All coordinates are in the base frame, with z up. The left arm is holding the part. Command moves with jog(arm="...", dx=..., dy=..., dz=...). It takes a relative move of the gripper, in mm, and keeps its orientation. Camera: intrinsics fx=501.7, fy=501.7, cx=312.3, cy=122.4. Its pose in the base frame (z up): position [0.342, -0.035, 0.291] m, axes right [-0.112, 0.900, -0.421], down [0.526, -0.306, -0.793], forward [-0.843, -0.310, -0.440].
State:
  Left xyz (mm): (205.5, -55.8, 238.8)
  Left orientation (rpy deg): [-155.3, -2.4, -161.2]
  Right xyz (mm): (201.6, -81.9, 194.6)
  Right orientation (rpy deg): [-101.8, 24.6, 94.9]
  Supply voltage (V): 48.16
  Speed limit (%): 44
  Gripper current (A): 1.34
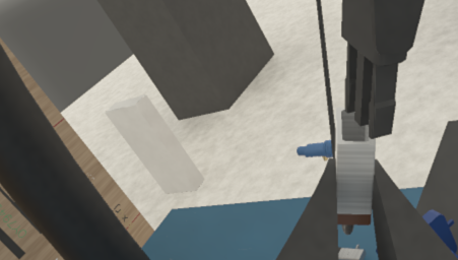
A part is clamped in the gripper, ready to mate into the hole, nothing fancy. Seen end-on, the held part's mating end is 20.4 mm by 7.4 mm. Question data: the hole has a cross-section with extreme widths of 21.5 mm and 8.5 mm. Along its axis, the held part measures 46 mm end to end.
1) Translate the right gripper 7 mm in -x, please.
jog(arm="right", dx=-7.0, dy=0.0, dz=0.0)

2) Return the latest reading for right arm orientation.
[-101.8, 24.6, 94.9]

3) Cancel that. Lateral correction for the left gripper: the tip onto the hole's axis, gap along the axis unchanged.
jog(arm="left", dx=0.5, dy=-3.6, dz=1.7)
